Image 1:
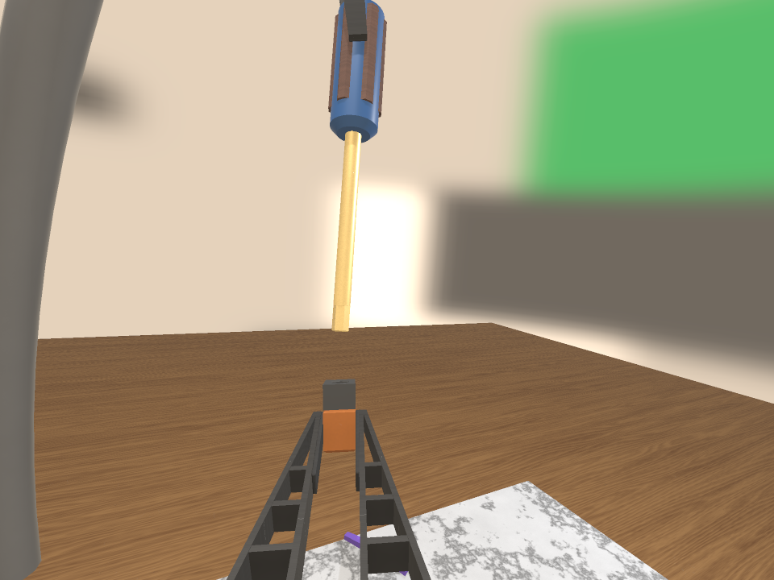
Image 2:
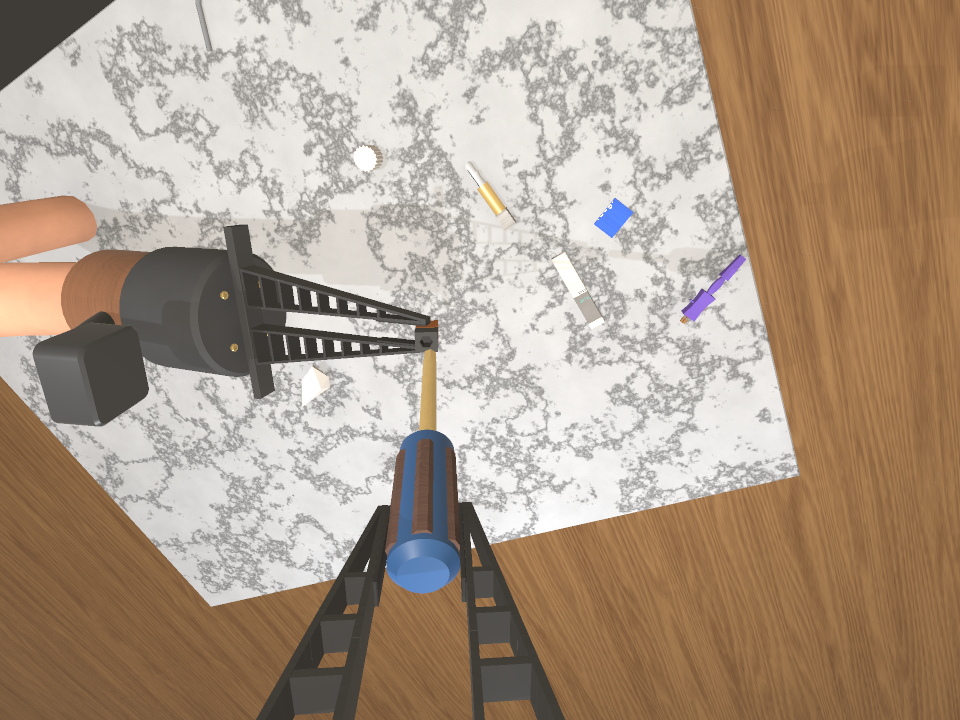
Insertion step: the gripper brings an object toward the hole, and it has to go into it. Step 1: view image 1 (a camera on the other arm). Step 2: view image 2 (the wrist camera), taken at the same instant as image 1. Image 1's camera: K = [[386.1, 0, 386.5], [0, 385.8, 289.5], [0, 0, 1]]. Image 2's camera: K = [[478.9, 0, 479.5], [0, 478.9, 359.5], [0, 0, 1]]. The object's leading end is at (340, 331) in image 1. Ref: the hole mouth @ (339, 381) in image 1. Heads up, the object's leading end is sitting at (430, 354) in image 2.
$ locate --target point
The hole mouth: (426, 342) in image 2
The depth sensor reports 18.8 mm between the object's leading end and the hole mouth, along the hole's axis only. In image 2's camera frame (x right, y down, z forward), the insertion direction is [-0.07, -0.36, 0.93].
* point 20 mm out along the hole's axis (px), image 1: (338, 328)
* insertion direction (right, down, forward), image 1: [0.03, 1.00, -0.09]
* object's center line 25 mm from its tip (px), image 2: (429, 376)
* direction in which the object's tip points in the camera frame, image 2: [-0.08, -0.44, 0.90]
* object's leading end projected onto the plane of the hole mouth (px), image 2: (431, 342)
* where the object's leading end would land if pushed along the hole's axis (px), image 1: (340, 380)

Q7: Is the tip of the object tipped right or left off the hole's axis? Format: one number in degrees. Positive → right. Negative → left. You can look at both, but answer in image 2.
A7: -1

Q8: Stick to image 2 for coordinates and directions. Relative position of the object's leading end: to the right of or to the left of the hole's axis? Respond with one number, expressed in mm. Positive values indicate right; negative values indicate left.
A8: 2.6

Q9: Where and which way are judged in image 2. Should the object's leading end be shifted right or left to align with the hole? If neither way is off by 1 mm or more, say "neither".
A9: left

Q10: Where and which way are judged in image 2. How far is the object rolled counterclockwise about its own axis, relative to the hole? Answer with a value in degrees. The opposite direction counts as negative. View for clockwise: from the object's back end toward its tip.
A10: 23

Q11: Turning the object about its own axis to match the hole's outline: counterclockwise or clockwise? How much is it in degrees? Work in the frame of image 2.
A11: clockwise, 23 deg

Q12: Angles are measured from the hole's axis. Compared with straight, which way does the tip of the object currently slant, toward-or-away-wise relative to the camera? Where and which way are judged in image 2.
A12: Toward the camera
